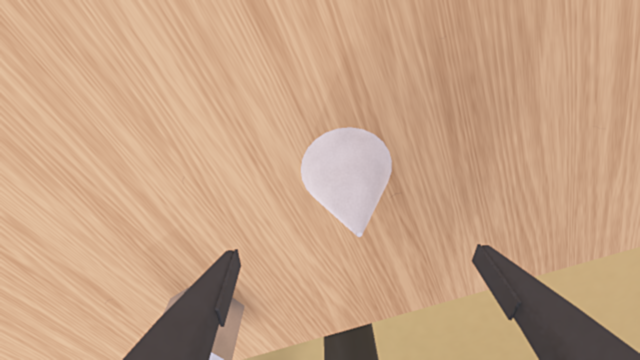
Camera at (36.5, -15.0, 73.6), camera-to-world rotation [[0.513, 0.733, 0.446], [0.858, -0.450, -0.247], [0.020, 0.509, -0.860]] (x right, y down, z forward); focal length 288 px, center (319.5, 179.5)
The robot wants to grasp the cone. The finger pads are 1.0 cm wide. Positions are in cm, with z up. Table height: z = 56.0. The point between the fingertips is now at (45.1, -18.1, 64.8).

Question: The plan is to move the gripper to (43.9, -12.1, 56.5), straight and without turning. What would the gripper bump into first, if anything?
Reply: Nothing

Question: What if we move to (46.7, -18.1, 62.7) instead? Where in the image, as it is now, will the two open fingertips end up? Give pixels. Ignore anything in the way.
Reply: (269, 246) and (462, 242)

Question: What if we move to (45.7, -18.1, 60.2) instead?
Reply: (265, 205) and (438, 201)

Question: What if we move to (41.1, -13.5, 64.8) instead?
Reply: (273, 124) and (581, 120)

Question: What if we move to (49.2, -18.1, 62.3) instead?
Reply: (297, 269) and (472, 265)

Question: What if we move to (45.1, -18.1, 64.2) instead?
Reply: (242, 247) and (466, 243)

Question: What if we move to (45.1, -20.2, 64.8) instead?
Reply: (201, 275) and (426, 270)

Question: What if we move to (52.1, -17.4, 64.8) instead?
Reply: (335, 333) and (523, 329)
